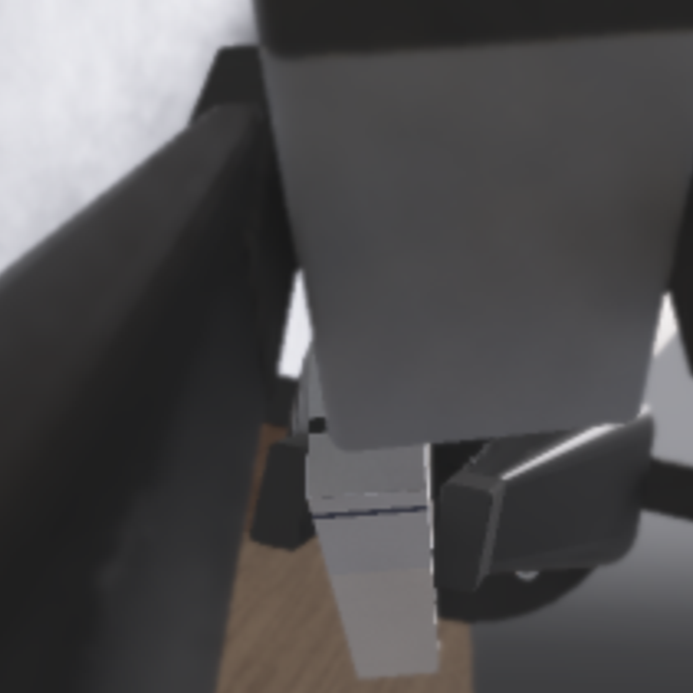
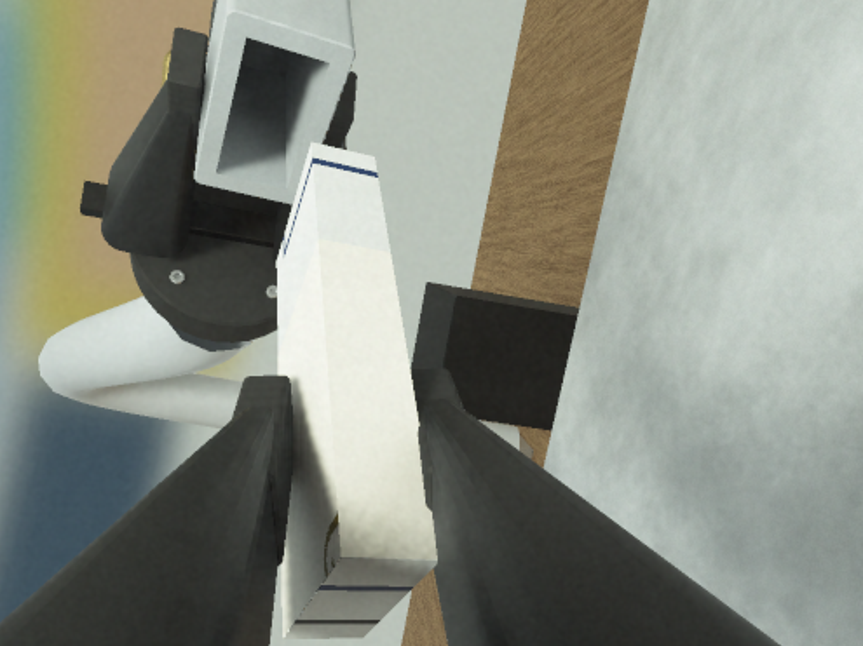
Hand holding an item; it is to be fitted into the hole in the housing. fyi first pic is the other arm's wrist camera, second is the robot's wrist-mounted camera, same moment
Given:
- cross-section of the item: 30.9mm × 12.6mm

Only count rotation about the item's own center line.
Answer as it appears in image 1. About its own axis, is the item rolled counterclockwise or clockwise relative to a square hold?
Counterclockwise
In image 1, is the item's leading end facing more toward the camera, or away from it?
Toward
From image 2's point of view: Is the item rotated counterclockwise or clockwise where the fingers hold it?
Clockwise
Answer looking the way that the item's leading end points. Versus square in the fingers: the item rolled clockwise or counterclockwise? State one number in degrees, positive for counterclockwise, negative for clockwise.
-18
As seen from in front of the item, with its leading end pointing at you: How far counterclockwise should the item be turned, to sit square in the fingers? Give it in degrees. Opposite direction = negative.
-18
